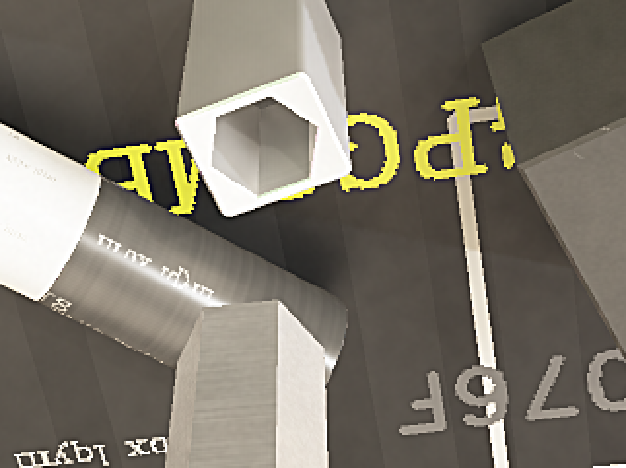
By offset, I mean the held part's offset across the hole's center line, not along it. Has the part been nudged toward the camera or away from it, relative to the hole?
Toward it

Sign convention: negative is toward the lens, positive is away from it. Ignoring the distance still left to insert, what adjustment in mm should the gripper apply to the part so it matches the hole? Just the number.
4.3

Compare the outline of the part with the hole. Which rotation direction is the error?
Clockwise

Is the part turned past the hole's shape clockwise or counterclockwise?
clockwise
